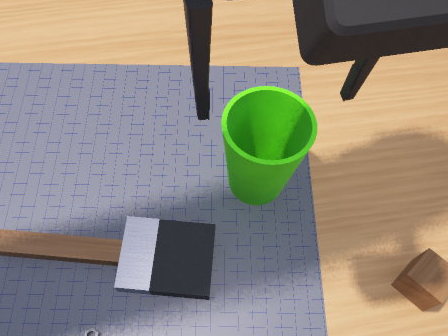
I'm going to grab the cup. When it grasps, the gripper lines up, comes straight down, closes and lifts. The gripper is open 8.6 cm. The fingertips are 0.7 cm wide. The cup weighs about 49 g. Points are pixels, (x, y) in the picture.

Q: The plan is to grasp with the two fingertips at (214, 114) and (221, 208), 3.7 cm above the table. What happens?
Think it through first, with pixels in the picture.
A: Way in: clear.
The fingers overlap it by 4.6 cm from their tips.
They meet a corner or a slope.
That's too steep for friction to hold.
Answer: It slips out as the fingers close.
